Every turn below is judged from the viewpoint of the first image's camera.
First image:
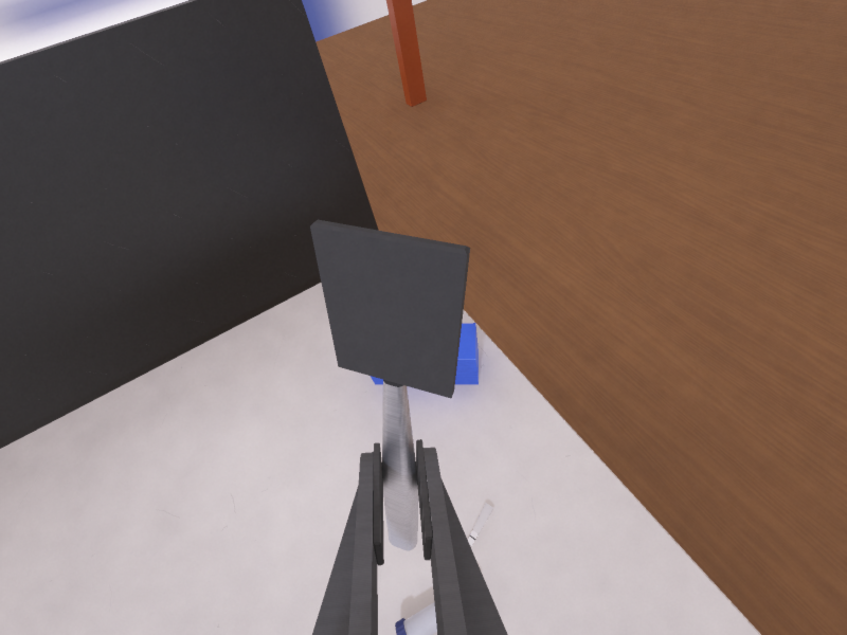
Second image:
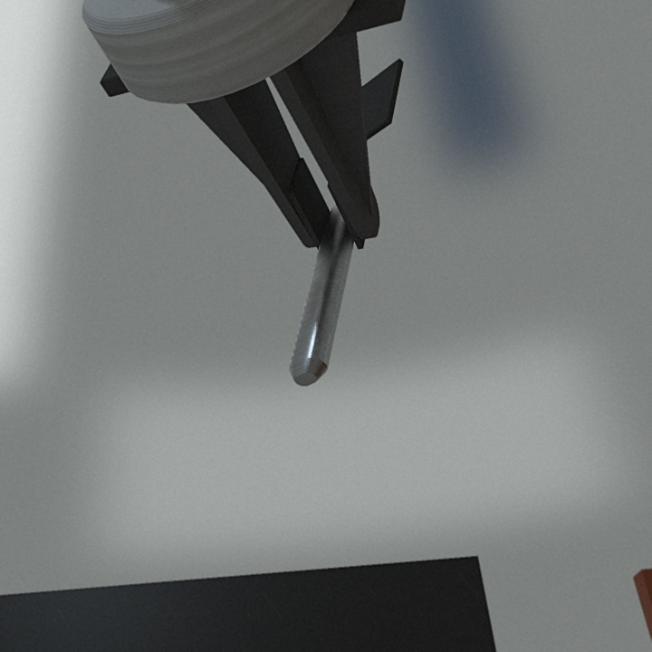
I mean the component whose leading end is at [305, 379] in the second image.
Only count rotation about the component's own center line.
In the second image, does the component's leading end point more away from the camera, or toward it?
toward

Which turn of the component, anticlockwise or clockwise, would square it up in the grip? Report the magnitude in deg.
anticlockwise, 24.3 degrees
